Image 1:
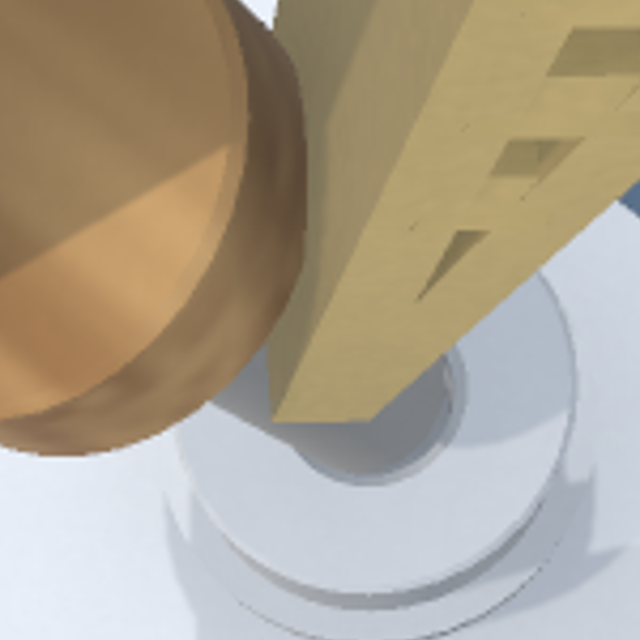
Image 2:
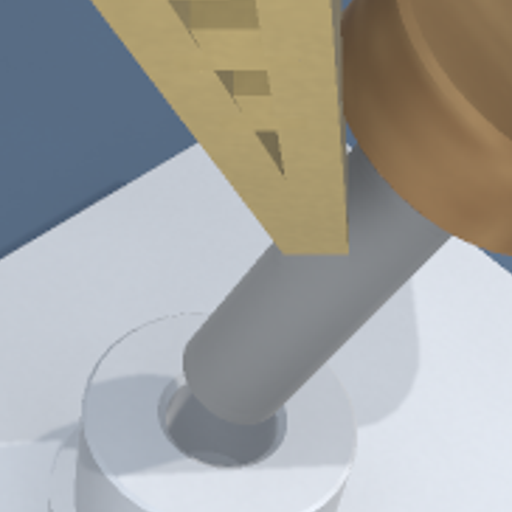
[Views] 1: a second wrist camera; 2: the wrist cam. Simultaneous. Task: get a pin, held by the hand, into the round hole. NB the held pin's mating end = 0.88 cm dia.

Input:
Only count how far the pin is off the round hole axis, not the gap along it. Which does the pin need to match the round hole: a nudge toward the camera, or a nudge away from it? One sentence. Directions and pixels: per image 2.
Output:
It needs a nudge toward the camera.

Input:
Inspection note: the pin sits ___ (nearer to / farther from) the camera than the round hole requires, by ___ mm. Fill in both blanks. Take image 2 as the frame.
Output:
Farther from, 0.8 mm

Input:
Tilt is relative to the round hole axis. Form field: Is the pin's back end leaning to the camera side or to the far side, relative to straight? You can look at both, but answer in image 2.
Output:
The back end leans 2° to the camera side.

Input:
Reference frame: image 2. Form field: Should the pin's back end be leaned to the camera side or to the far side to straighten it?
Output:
The back end should be leaned 2° to the far side.

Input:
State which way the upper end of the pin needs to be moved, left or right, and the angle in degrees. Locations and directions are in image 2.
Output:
Left, 19 degrees

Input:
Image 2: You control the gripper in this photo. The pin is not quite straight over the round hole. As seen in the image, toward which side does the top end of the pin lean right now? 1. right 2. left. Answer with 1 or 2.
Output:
1
